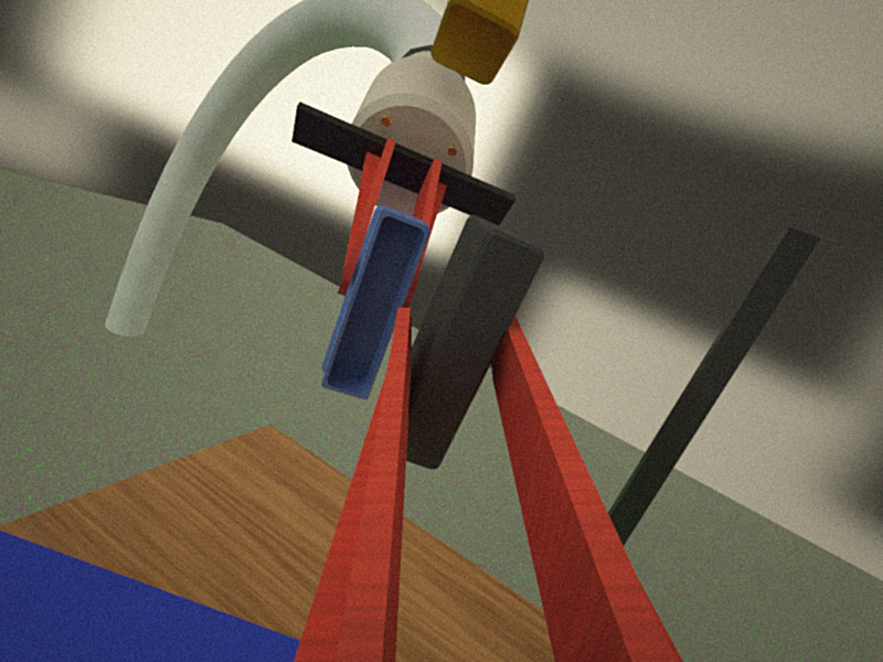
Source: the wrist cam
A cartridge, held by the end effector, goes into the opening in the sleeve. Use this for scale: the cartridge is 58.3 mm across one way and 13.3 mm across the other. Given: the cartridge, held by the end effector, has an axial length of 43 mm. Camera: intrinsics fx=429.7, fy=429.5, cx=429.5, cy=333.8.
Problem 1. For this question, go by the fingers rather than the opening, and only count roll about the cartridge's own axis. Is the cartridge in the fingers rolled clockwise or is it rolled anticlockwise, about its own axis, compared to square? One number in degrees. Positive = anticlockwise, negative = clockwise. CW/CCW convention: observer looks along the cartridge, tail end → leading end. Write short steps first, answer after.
Across its leading end, its midline runs from x=433, y=302 to x=466, y=315
Square in the fingers, that would run from x=432, y=309 to x=467, y=309
So it's rolled about 22° clockwise
Answer: -22
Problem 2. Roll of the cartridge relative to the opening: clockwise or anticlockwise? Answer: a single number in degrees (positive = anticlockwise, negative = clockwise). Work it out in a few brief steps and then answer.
Across its leading end, its midline runs from x=433, y=302 to x=466, y=315
Matched to the opening, that would run from x=433, y=303 to x=466, y=315
So it's rolled about 1° clockwise
Answer: -1
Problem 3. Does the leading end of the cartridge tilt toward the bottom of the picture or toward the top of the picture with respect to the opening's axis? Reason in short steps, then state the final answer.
Leading end at x=450, y=309
30 mm back along its center line: x=456, y=342
If it were straight, that would be at x=471, y=335
The difference has a component of 6.0 px toward the bottom of the picture
At about 3.82 px/mm, that's 6.0 / 3.82 = 1.6 mm
Its tail end leans asin(1.6 / 30) = 3° that way, so its leading end points toward the top of the picture
Answer: up
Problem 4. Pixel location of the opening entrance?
x=374, y=310
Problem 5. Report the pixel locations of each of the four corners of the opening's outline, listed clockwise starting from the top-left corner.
x=384, y=214, x=426, y=230, x=365, y=396, x=325, y=384
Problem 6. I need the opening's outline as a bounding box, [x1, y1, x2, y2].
[325, 214, 426, 396]
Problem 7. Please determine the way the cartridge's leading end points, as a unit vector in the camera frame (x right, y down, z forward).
[-0.01, -0.33, 0.94]
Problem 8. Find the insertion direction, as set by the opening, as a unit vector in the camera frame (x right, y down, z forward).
[-0.14, -0.28, 0.95]
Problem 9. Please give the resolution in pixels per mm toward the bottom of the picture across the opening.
3.0
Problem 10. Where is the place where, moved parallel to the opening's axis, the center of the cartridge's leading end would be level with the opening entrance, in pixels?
x=446, y=305
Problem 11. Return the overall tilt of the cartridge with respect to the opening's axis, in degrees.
8
